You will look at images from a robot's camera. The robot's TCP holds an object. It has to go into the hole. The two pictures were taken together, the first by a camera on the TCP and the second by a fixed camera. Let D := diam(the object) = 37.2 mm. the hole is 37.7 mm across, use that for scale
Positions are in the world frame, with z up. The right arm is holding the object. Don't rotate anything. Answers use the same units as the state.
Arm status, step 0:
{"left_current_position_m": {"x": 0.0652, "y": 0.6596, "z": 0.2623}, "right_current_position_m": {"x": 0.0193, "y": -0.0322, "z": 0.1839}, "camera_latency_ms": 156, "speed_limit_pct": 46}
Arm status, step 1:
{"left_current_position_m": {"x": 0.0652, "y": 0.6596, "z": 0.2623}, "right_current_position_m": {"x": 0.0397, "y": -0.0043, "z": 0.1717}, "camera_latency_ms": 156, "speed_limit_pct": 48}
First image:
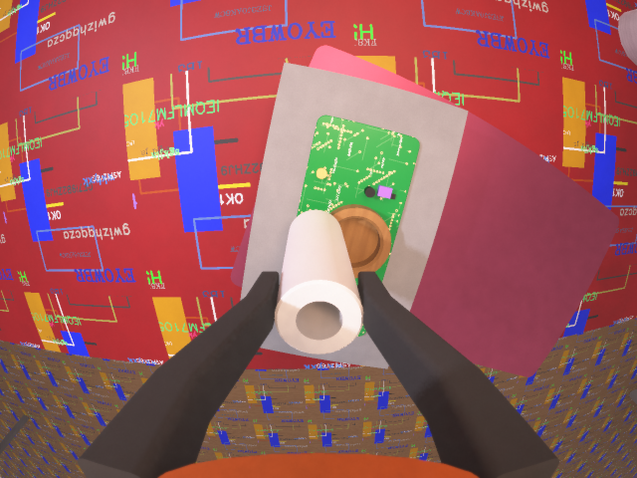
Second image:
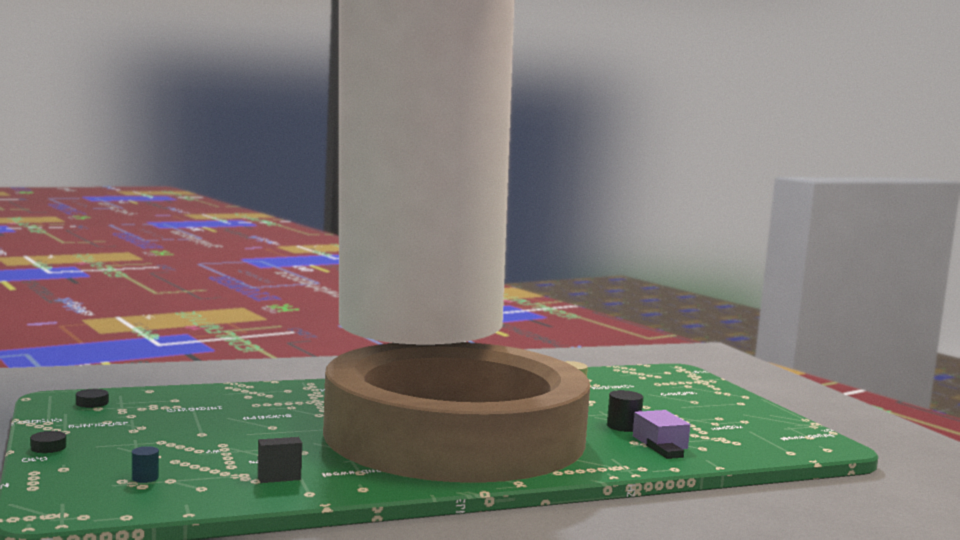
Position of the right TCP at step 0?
{"x": 0.0193, "y": -0.0322, "z": 0.1839}

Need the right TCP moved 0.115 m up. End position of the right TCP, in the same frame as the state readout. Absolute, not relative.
{"x": 0.0397, "y": -0.0043, "z": 0.2867}
